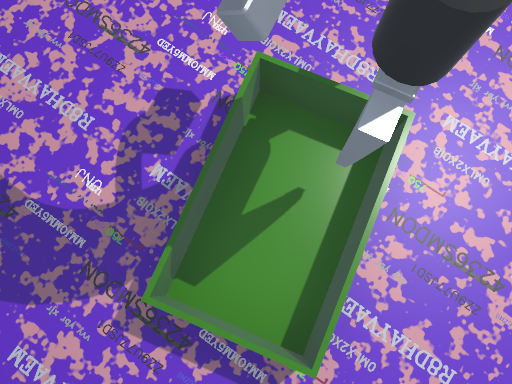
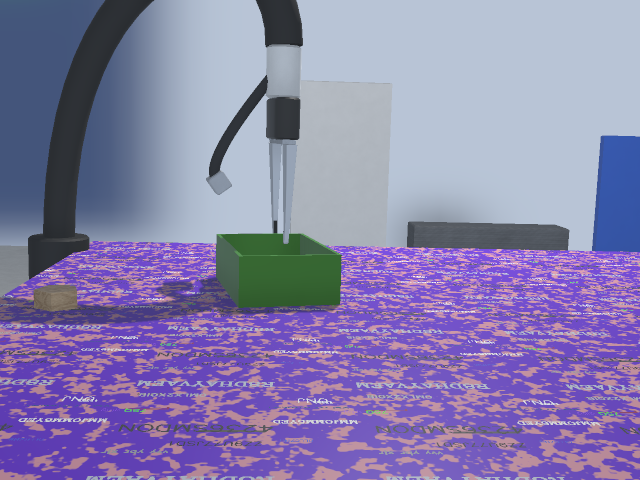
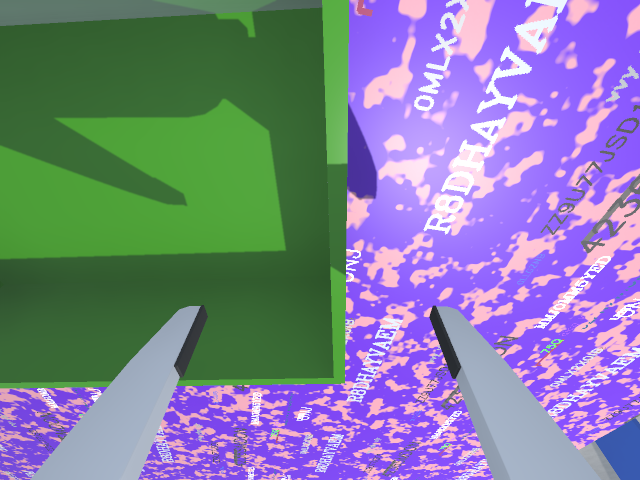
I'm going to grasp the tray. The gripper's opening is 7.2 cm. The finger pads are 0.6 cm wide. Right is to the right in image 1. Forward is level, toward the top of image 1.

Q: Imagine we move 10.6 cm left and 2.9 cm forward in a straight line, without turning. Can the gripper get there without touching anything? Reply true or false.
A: false
